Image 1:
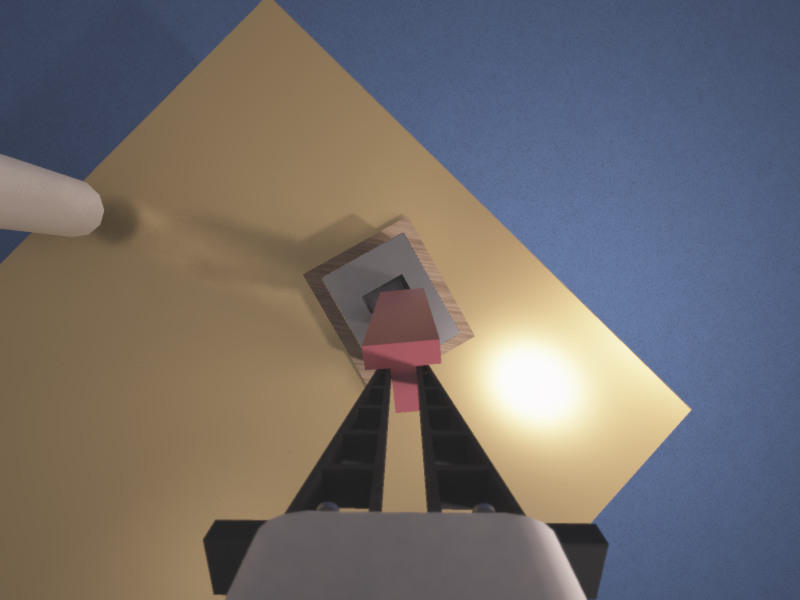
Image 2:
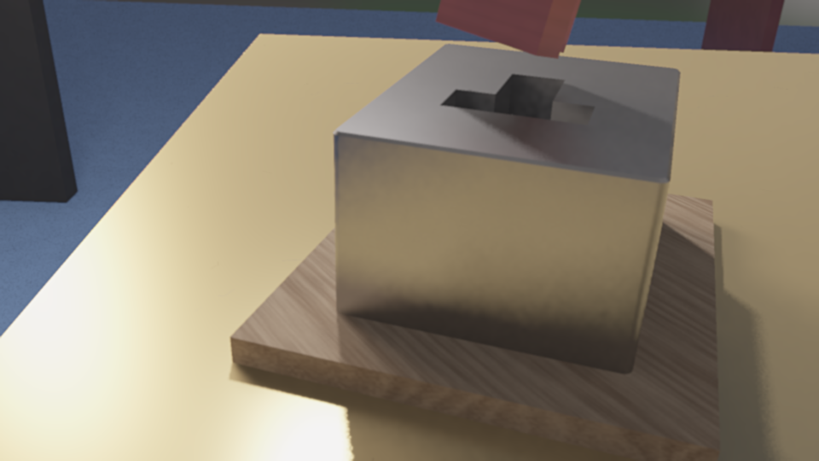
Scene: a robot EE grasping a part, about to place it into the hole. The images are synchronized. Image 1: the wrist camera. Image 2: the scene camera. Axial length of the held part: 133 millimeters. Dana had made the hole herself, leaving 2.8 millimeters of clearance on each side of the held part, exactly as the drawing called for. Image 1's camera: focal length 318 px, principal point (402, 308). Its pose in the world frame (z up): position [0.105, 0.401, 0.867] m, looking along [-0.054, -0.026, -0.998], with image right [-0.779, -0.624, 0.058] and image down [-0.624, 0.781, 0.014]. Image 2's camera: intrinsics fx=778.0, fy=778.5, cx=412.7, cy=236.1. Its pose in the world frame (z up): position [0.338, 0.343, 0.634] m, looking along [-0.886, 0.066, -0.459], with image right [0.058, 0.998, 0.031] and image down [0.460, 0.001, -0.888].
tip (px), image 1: (404, 310)
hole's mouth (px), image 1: (393, 305)
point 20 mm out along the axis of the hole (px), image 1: (394, 305)
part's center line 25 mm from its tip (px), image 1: (404, 318)
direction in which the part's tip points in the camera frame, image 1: [0.01, -0.26, 0.97]
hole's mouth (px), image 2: (526, 94)
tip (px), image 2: (517, 43)
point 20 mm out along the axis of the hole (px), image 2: (532, 32)
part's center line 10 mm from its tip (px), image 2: (526, 12)
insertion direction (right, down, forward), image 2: [-0.03, 0.89, 0.46]
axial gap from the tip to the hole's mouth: 14.0 mm
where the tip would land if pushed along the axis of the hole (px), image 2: (513, 85)
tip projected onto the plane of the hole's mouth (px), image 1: (403, 310)
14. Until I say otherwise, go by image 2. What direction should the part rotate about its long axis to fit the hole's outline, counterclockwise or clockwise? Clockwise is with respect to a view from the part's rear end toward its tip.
counterclockwise
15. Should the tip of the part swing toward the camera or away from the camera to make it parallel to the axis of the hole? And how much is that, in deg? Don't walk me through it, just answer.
away, 9 degrees
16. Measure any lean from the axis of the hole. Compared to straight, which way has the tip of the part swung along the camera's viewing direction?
Toward the camera
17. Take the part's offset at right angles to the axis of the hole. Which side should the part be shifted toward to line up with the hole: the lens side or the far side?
the lens side
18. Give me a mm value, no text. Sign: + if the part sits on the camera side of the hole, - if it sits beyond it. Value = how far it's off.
-9.6
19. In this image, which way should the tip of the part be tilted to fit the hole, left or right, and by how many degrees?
Right, 12 degrees
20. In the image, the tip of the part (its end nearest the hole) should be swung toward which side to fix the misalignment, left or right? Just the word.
right
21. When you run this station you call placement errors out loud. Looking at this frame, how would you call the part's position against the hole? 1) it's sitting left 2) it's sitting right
1
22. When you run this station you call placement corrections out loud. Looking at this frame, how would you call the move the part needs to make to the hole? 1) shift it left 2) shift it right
2
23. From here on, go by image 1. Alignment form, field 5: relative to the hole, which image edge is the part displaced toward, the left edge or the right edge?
Right edge
